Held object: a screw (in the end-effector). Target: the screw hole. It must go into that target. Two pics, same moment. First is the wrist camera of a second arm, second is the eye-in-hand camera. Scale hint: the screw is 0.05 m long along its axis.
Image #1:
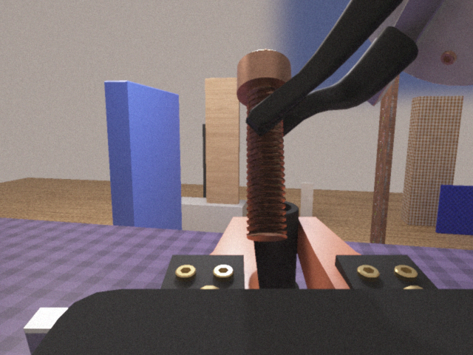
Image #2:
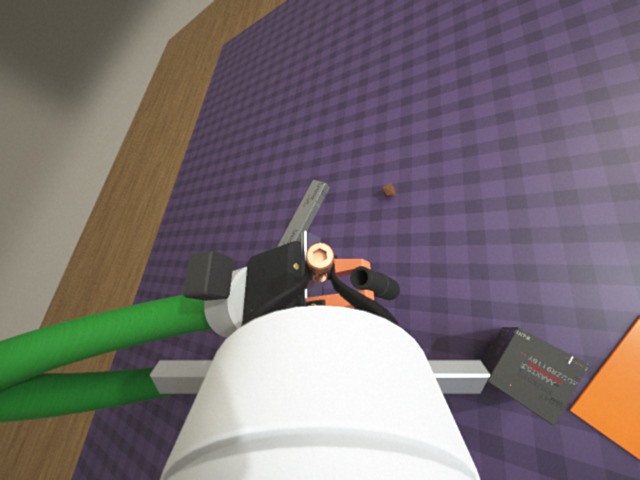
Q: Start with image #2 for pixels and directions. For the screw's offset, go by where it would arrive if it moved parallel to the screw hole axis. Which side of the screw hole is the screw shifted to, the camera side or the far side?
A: The far side, 30 mm.
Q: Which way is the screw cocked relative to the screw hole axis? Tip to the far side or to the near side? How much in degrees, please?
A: far side, 31.1°
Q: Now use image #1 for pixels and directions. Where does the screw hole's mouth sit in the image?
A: [274, 206]
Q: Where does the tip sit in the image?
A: [266, 238]
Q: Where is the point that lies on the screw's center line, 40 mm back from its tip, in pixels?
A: [264, 95]
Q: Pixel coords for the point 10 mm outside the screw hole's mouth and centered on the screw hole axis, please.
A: [275, 177]
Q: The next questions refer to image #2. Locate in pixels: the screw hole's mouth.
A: [360, 277]
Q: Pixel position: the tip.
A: [320, 275]
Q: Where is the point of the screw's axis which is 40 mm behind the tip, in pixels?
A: [320, 260]
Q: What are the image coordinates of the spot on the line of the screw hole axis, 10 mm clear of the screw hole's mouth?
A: [354, 274]
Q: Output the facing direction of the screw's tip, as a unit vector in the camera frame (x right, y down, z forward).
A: [0.00, 0.37, 0.93]
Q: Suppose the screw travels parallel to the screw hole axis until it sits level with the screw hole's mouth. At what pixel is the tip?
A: [321, 276]
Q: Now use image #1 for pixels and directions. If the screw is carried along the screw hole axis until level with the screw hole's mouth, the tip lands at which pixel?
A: [266, 249]
